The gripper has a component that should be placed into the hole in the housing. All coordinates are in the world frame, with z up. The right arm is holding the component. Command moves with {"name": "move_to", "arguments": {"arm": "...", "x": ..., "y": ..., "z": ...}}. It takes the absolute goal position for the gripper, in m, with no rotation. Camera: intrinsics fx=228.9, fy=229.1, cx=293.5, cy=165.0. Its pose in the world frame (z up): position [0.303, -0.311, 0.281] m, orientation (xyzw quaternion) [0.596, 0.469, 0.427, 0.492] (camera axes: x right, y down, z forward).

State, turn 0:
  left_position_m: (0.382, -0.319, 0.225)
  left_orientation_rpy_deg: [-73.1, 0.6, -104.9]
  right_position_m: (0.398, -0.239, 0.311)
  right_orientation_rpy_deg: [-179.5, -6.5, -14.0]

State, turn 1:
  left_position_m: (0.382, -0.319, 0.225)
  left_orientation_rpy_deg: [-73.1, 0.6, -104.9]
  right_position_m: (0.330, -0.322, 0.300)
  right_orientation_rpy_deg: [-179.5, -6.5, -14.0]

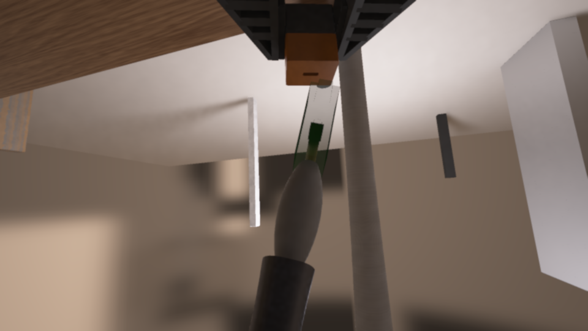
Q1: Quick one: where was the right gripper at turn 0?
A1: (0.398, -0.239, 0.311)
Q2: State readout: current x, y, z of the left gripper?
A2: (0.382, -0.319, 0.225)
